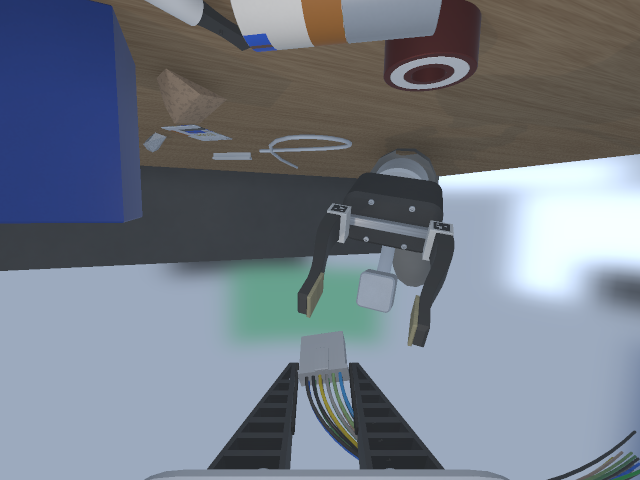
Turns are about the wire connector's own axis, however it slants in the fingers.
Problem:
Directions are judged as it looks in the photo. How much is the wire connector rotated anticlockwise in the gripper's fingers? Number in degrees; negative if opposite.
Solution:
+11
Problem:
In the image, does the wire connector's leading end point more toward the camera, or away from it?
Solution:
away
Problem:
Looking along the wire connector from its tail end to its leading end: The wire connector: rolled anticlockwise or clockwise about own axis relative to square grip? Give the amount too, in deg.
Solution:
11° anticlockwise
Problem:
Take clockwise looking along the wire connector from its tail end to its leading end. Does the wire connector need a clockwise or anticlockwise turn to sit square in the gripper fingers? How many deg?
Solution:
11° clockwise
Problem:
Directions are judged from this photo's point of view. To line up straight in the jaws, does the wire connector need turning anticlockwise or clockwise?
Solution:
clockwise
